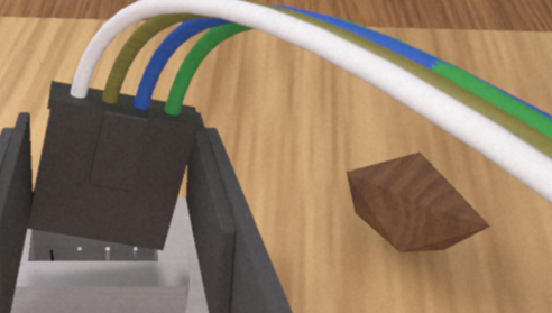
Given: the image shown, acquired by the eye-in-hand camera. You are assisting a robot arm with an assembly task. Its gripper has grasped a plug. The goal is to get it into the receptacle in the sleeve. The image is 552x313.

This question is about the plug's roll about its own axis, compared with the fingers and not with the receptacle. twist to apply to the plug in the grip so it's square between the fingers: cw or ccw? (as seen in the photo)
cw
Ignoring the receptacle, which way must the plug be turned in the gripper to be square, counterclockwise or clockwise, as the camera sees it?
It must be turned clockwise in the gripper.
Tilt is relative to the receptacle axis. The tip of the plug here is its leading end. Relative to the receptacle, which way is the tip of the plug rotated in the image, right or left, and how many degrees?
Left, 13 degrees
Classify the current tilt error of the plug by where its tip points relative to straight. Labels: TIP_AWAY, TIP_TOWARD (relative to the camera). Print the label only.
TIP_TOWARD
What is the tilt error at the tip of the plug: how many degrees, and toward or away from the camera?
17° toward the camera
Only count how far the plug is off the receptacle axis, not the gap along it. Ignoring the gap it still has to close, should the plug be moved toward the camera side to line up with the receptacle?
No
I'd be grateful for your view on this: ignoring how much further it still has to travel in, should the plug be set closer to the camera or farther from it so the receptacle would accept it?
farther
